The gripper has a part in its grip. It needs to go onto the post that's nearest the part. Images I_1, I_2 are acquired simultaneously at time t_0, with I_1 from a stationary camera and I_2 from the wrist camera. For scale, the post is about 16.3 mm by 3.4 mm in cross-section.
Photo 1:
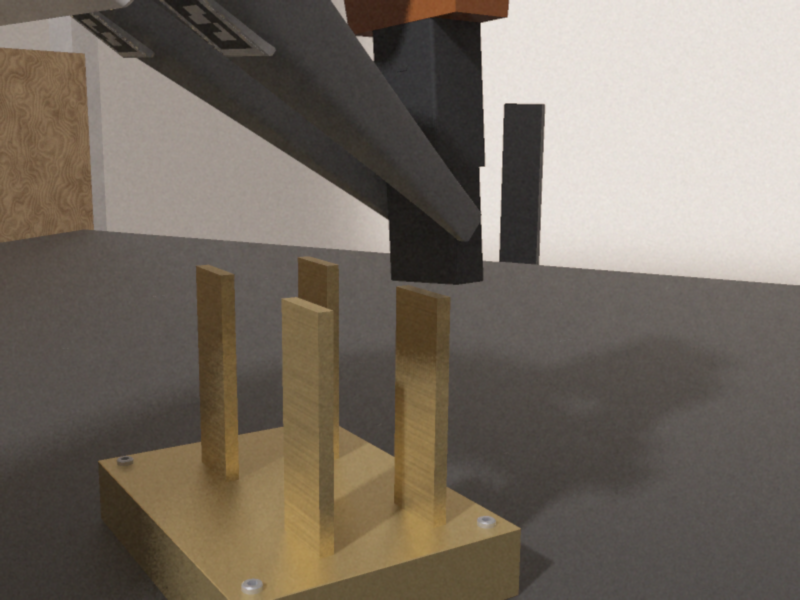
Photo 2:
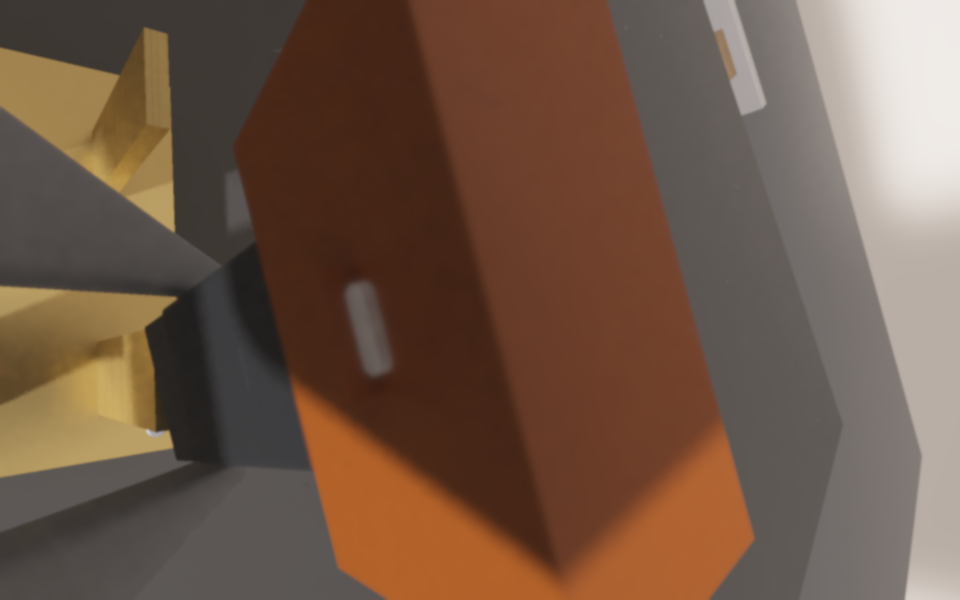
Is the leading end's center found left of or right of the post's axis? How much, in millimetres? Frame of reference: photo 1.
Right, 3.0 mm

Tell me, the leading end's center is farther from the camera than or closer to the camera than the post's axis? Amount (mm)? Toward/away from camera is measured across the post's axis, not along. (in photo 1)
Farther, 0.2 mm

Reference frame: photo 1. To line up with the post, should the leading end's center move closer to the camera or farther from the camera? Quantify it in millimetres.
Closer, 0.2 mm

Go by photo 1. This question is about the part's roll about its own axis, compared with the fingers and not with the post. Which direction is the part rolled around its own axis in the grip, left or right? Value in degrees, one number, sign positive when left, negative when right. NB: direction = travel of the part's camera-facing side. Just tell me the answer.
-9

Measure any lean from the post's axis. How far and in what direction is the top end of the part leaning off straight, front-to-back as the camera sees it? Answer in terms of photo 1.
5° away from the camera

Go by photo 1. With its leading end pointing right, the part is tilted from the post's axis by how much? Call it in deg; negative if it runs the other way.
3

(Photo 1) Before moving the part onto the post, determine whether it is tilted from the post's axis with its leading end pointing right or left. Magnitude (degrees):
Right, 3°

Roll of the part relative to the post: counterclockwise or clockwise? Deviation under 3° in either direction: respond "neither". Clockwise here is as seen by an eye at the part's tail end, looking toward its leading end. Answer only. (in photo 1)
Counterclockwise
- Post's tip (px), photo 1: [422, 291]
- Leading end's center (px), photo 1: [436, 281]
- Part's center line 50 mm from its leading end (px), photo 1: [426, 48]
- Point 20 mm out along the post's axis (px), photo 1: [423, 200]
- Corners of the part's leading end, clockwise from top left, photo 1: [389, 280], [417, 277], [484, 281], [457, 285]
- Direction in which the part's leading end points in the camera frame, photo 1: [0.05, 0.99, 0.12]
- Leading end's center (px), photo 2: [189, 386]
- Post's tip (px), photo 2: [166, 378]
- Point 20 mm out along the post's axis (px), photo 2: [206, 379]
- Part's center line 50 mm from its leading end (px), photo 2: [343, 341]
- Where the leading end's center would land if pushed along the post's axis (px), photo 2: [184, 386]
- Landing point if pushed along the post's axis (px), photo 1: [436, 291]

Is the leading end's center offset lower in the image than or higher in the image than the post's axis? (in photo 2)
Lower

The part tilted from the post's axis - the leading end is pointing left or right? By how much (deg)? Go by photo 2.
Right, 1°

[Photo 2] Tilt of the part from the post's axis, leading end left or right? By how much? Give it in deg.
Right, 1°
